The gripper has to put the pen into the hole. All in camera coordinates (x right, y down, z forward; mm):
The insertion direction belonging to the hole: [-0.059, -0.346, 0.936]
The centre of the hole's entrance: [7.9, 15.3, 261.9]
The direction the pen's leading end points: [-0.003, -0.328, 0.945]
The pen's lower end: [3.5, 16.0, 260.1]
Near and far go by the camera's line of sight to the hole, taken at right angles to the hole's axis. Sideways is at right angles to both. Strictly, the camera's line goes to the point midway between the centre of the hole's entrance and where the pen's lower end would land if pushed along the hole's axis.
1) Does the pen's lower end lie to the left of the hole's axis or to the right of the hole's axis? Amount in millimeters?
left, 4.5 mm
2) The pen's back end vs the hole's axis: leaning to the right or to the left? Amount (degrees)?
left, 3°
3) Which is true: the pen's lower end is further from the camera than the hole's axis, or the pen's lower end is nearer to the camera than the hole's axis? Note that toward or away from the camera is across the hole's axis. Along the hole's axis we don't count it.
nearer
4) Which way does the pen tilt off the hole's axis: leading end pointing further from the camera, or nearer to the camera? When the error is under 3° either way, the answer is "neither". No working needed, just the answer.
neither
